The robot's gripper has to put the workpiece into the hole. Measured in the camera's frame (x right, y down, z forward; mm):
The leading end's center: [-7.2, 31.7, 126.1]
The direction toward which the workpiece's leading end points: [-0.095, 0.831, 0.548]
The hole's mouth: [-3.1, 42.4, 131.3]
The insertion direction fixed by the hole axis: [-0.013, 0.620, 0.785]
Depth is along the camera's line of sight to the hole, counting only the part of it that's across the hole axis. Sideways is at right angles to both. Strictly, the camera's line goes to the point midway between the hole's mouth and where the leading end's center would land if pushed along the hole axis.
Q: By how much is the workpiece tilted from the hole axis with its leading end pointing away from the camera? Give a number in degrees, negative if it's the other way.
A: -18
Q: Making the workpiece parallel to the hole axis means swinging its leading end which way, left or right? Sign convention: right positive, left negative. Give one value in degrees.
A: 6
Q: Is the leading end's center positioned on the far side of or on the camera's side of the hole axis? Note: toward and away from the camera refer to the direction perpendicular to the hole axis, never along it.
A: far side
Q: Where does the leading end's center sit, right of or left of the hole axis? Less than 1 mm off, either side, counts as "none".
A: left
